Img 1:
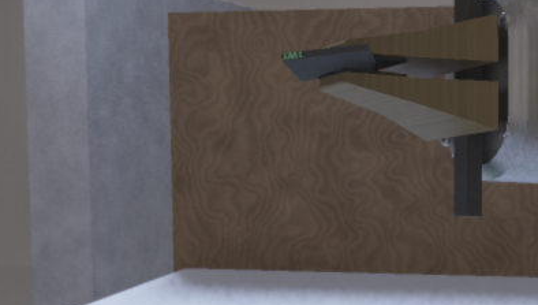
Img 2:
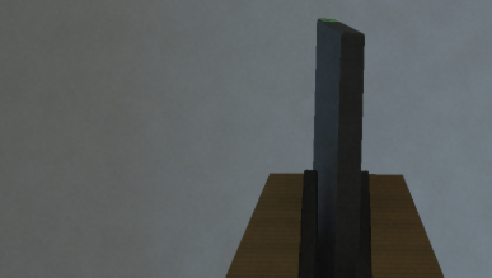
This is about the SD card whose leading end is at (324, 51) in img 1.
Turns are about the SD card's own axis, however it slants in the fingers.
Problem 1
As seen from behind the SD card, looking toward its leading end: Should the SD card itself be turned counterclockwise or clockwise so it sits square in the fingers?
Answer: counterclockwise
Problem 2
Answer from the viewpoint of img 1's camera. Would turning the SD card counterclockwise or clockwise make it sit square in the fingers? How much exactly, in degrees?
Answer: clockwise, 6 degrees
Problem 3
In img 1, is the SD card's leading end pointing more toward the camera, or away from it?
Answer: toward
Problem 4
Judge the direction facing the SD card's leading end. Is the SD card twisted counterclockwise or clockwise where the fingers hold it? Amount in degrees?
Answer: counterclockwise, 6 degrees
